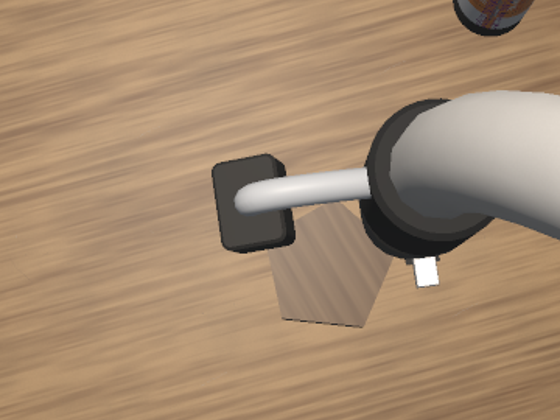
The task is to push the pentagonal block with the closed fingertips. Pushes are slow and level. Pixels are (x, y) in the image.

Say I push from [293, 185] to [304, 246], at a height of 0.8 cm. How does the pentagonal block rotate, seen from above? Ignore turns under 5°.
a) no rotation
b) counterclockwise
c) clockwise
b
